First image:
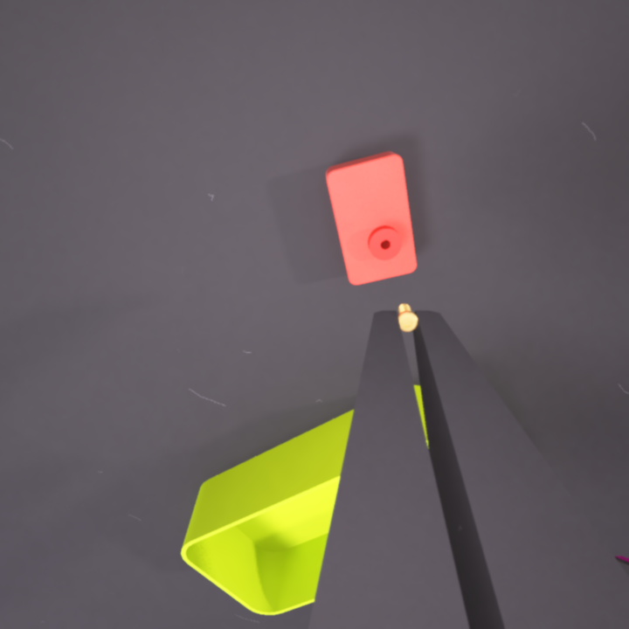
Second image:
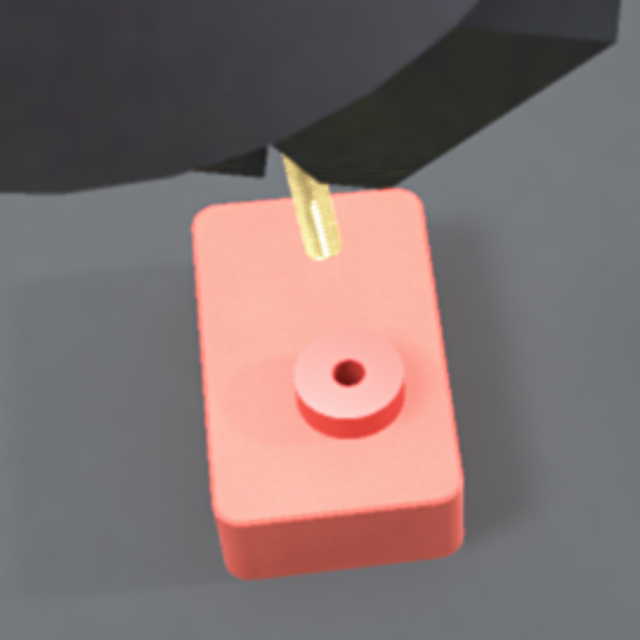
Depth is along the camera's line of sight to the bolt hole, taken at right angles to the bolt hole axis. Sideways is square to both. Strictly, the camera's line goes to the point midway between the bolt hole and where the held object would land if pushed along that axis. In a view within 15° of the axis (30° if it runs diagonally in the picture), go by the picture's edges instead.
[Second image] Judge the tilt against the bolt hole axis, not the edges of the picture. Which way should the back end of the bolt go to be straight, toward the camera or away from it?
Toward the camera, by 15.2°.

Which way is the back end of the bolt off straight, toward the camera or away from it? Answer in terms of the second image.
Away from the camera, by 15.2°.

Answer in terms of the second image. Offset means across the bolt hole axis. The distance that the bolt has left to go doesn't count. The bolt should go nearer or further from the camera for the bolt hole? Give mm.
Further, 11.1 mm.

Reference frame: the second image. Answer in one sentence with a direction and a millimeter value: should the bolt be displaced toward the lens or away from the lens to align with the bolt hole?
It should be displaced 11.1 mm away from the lens.

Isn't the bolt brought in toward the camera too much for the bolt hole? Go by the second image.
Yes

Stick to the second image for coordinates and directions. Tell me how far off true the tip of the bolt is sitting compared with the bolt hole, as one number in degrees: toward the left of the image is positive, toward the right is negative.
-6.3°

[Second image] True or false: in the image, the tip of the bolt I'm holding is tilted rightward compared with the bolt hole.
True

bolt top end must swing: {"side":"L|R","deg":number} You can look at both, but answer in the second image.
{"side":"R","deg":6.3}

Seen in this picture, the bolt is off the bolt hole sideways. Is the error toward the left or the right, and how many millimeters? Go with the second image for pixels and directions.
Toward the left, 1.3 mm

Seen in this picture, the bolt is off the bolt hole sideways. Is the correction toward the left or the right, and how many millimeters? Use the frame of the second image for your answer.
Toward the right, 1.3 mm

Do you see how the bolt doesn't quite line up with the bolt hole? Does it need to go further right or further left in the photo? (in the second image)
It needs to go further right.
